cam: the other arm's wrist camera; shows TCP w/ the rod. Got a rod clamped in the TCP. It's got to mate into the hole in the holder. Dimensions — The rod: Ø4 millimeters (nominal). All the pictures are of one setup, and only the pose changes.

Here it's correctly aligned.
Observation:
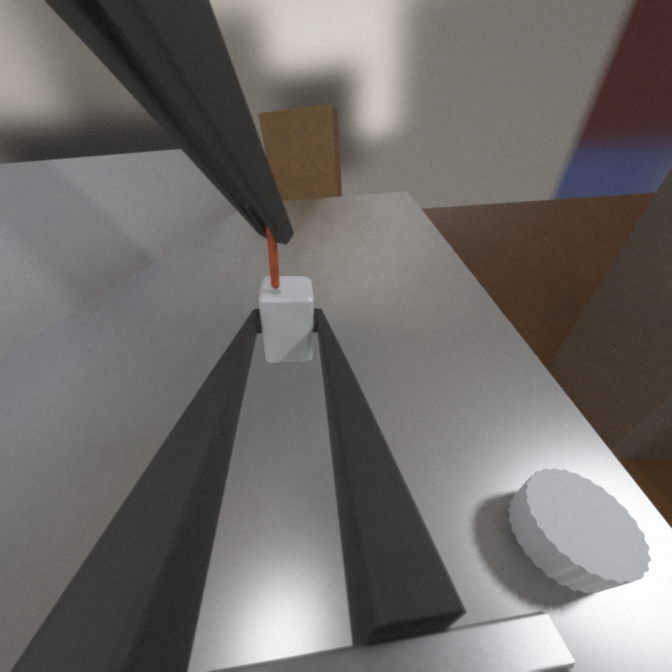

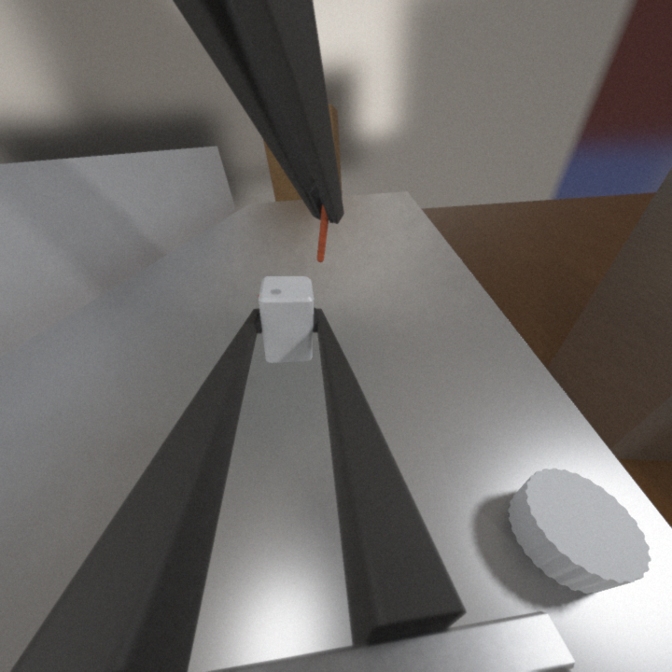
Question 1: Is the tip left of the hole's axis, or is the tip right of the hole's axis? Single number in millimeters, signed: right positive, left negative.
22.5

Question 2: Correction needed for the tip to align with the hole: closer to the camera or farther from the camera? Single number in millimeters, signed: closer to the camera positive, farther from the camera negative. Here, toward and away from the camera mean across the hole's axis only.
26.2

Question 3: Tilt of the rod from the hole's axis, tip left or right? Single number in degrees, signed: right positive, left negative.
-4

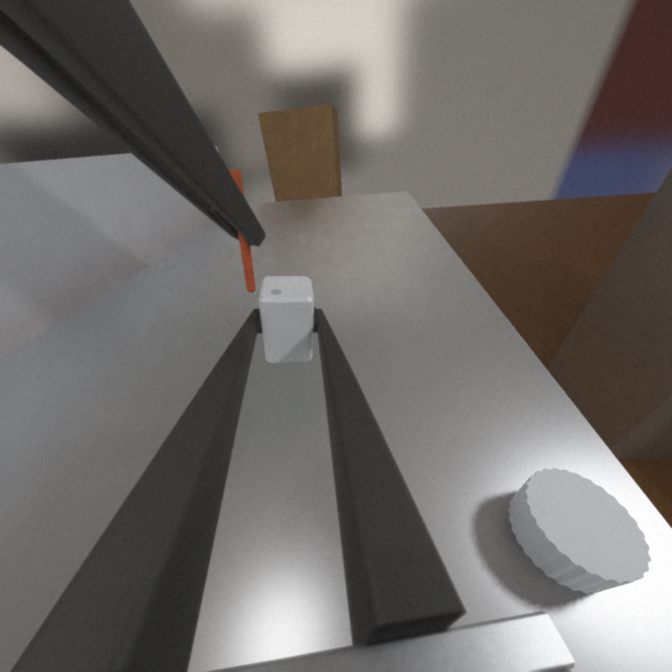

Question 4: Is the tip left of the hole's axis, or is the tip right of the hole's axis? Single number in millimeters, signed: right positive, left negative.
-10.8

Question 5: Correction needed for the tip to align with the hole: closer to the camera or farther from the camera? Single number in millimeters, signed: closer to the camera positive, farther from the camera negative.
-1.6

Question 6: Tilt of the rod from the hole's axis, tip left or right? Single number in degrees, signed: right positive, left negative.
0

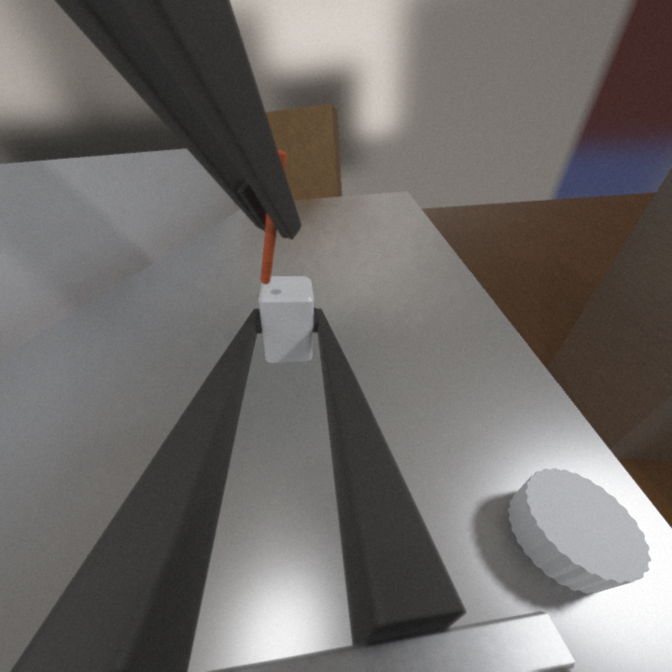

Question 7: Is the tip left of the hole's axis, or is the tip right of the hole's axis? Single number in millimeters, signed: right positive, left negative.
-4.3

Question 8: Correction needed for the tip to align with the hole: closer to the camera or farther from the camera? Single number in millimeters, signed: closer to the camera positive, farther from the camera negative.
-10.0

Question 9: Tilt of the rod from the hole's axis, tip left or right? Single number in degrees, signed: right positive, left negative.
-10

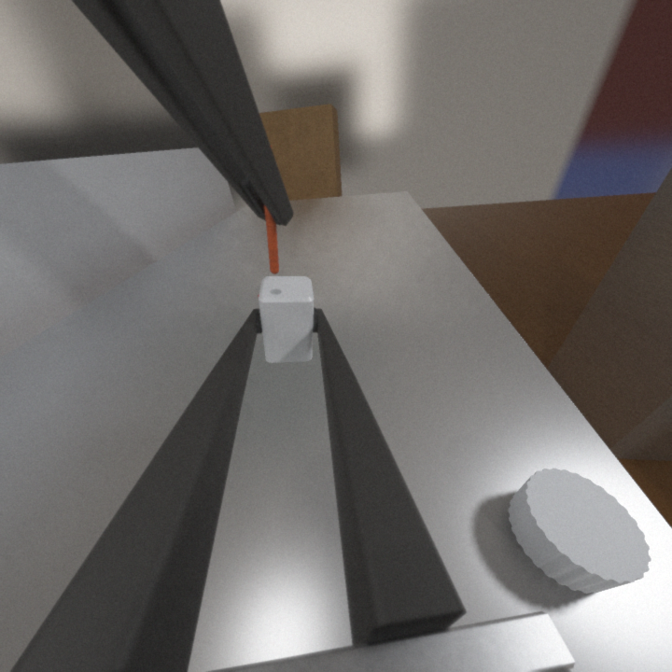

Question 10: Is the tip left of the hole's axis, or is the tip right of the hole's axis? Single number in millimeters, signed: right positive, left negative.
0.1

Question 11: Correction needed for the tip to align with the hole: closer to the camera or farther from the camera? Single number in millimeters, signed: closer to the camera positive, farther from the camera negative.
0.2

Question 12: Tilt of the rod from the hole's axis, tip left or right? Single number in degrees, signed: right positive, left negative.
0

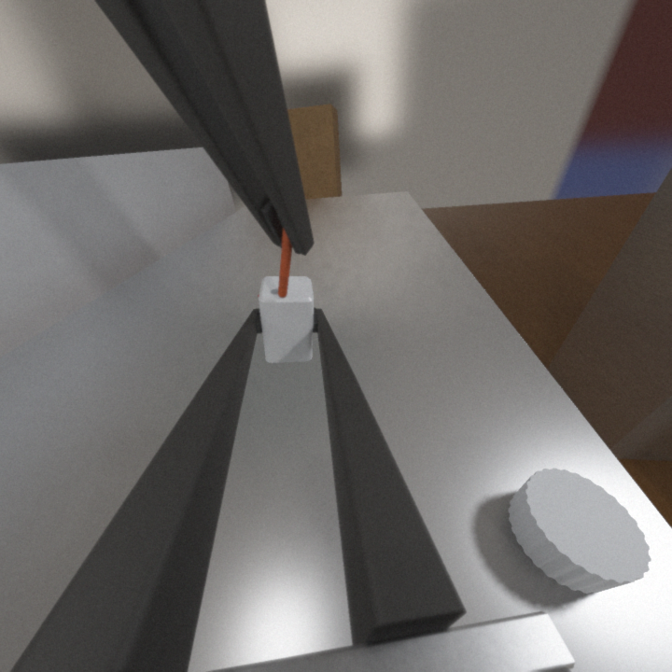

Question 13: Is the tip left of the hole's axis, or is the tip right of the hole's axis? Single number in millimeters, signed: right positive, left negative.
2.7

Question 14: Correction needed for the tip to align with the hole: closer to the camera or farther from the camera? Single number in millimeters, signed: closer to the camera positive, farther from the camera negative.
-8.6

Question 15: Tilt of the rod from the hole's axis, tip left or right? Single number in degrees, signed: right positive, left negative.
-7

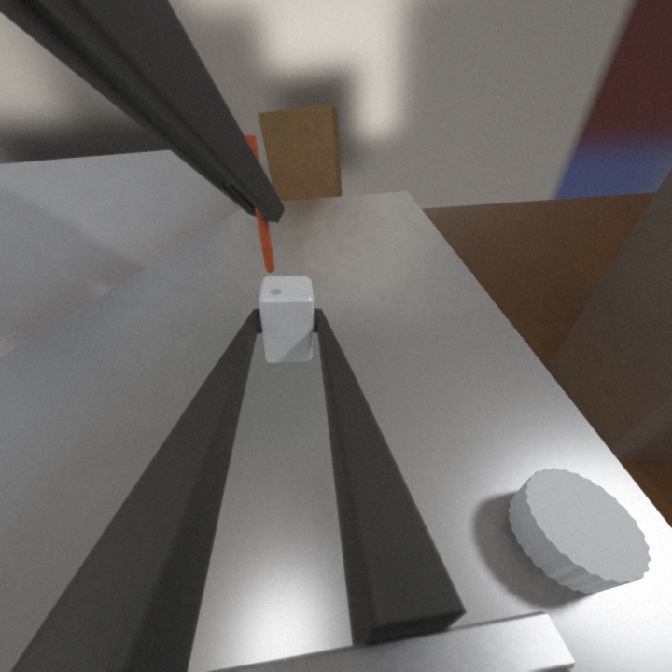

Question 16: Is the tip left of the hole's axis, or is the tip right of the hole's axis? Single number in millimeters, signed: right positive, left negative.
-1.6

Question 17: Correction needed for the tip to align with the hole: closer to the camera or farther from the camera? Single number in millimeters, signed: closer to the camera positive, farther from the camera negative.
-2.9

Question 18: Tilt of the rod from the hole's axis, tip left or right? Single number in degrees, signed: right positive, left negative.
4

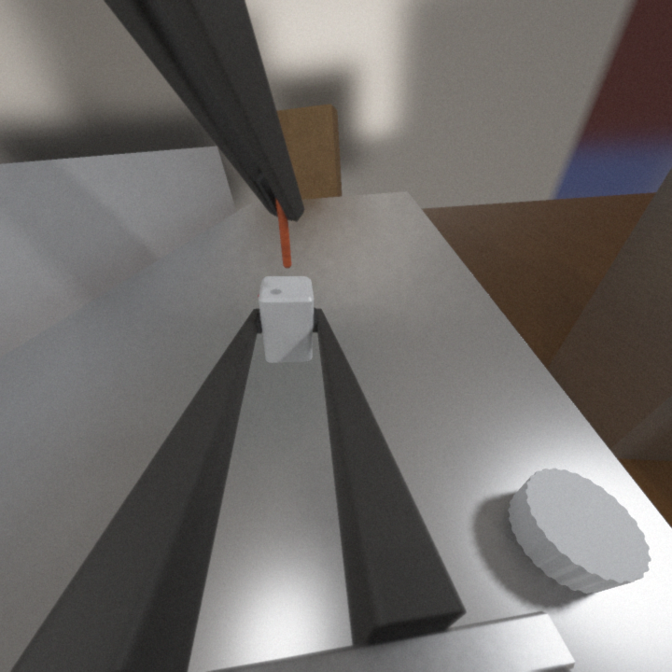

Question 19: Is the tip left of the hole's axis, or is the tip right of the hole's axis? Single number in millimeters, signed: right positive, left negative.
6.1

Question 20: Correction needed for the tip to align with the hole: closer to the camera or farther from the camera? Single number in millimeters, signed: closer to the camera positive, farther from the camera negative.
5.6

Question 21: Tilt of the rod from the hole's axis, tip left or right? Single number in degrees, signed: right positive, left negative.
3
